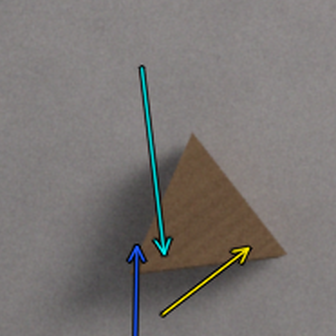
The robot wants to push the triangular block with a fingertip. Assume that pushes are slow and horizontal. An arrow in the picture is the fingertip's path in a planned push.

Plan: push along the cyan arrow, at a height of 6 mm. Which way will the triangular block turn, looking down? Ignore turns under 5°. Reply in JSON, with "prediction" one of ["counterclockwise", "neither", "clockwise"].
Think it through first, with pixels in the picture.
The push goes from (141, 67) to (164, 254).
In the picture, it goes mostly down.
The center of mass is at (201, 221).
The push's line passes left of the center of mass.
Pushing down, left of the center of mass, turns it counterclockwise.
Answer: {"prediction": "counterclockwise"}
